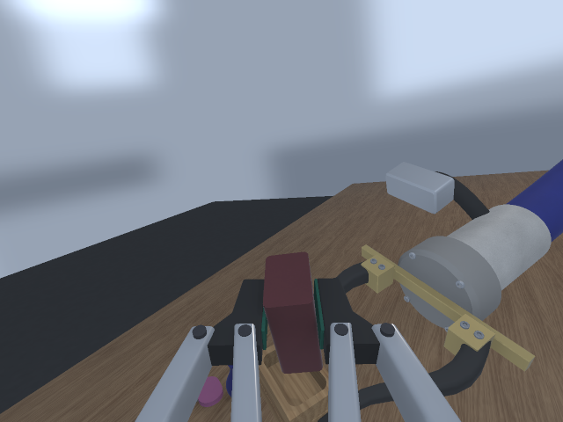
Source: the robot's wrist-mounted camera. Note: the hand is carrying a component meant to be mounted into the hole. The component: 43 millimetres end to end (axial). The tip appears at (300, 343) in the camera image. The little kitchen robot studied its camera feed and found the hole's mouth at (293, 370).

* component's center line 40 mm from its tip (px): (288, 282)
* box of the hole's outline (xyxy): [260, 338, 330, 410]
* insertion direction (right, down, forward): [0.03, 0.88, 0.48]
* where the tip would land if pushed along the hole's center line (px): (300, 378)
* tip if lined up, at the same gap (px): (293, 335)
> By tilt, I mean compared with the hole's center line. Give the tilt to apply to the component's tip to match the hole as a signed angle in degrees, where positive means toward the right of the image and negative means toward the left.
-7.1°
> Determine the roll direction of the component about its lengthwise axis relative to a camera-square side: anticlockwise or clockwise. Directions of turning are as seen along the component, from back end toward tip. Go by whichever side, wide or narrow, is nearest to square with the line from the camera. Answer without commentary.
clockwise
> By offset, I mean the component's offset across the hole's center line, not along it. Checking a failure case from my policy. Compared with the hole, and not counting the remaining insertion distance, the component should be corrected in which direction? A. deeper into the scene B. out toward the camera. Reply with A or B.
A
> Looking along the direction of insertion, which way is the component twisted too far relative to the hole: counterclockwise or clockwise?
clockwise
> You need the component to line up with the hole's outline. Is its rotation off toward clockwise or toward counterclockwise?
It's off toward clockwise.
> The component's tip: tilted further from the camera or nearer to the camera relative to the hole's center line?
further
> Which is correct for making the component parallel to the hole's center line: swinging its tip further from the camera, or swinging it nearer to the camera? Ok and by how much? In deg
nearer, 5.0°
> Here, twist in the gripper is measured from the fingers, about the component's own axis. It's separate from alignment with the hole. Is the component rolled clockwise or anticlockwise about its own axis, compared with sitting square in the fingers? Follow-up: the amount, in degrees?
anticlockwise, 0.3°
